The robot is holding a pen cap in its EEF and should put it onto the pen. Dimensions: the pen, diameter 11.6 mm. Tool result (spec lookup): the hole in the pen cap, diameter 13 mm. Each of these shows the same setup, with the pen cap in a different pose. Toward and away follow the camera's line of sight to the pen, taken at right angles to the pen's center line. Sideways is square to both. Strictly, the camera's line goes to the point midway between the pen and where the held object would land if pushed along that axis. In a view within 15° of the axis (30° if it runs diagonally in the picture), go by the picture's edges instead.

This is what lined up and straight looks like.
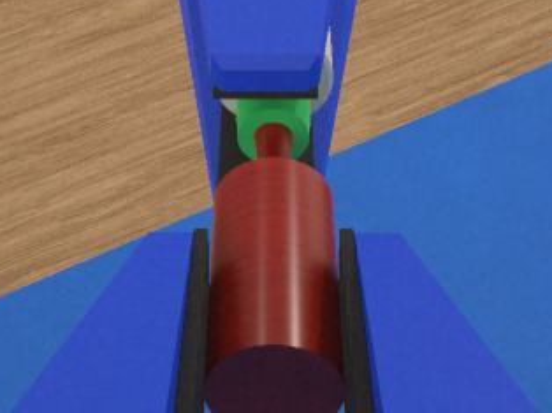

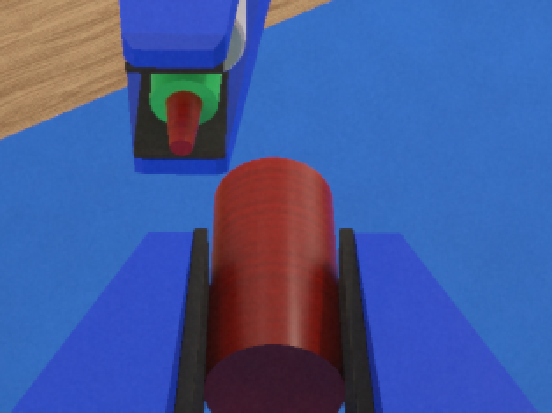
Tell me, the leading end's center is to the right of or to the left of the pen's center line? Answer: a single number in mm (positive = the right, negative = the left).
13.3

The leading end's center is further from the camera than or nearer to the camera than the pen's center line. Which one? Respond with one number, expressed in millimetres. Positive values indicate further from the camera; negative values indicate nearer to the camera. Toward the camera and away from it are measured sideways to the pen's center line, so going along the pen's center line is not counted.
-6.9

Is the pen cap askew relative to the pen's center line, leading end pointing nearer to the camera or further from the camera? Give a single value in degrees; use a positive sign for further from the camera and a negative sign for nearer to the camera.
9

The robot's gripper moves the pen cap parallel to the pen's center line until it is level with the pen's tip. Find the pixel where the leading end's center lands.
(273, 119)

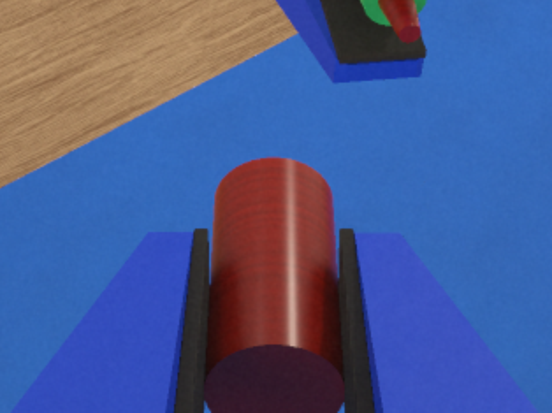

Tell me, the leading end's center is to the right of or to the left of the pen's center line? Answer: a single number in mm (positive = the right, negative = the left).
-26.0

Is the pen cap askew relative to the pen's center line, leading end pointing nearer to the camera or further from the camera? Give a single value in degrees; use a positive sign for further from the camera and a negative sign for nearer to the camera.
6

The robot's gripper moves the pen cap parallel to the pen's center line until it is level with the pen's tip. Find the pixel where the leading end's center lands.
(244, 73)

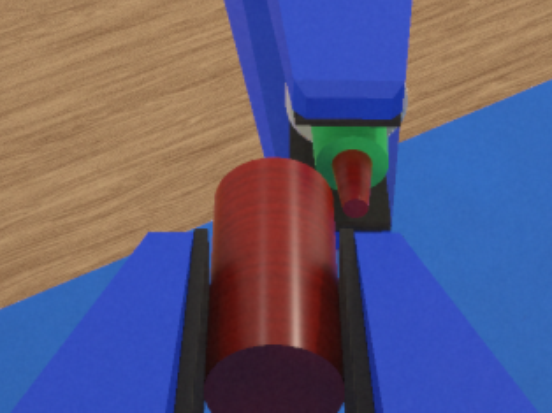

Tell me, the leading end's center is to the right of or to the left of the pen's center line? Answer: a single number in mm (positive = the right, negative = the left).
-11.1

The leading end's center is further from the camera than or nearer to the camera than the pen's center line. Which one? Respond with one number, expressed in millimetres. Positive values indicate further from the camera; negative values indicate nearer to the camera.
-2.0

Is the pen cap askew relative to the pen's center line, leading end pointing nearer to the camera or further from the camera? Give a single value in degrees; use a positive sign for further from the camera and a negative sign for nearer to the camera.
0

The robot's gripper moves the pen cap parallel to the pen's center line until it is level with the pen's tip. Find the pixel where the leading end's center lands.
(273, 200)

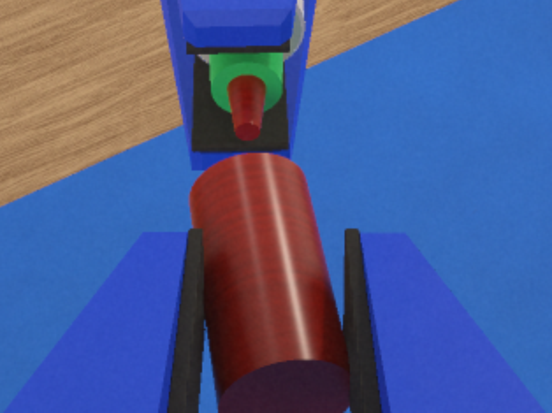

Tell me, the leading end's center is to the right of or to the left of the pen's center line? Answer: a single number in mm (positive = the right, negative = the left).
-0.1

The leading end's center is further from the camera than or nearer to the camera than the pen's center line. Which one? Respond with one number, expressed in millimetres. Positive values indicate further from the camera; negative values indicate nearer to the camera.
1.9

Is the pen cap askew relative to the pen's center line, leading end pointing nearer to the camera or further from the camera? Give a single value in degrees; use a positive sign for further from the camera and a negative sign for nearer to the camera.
-2

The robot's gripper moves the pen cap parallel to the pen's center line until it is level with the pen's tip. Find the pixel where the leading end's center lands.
(246, 141)

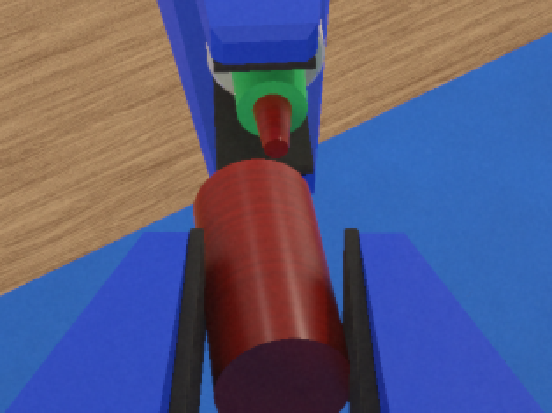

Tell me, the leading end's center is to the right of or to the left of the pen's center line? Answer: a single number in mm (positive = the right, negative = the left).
-4.0

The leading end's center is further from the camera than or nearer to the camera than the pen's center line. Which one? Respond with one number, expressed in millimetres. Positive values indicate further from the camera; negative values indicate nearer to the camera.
2.2

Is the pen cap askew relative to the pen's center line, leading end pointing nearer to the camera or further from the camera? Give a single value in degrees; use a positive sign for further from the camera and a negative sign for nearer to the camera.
1

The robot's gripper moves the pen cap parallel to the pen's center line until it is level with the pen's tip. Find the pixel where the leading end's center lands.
(249, 163)

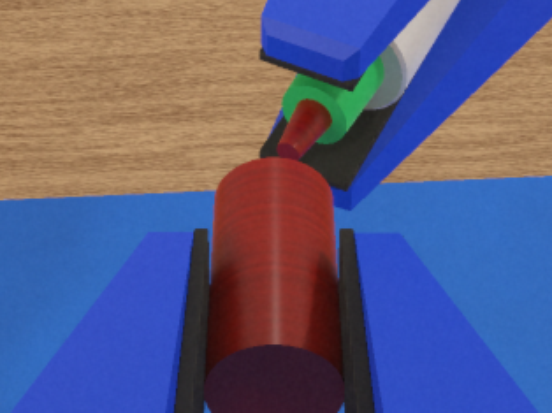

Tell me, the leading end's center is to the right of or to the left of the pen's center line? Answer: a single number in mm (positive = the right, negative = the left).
2.1

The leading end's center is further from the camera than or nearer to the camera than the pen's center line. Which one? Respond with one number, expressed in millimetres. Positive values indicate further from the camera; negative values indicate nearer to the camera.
0.7

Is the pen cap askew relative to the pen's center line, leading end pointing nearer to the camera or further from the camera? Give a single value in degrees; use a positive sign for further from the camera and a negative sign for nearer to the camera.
14

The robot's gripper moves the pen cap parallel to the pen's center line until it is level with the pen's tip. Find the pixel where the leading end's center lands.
(298, 164)

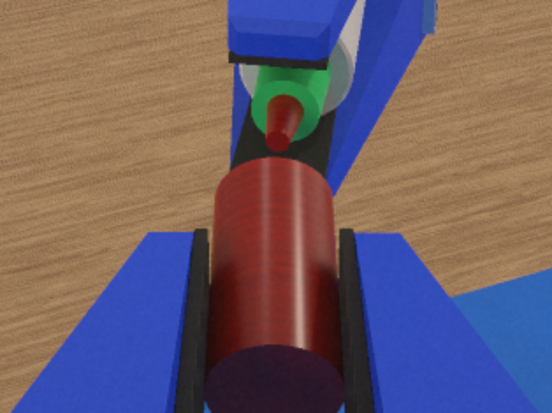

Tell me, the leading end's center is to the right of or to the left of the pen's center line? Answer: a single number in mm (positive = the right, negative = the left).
1.5

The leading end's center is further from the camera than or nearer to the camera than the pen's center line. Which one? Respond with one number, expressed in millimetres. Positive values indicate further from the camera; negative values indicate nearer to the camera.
1.6

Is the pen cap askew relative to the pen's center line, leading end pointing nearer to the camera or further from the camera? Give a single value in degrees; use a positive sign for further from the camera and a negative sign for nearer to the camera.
-8

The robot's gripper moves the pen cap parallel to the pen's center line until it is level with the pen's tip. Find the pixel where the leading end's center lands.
(285, 153)
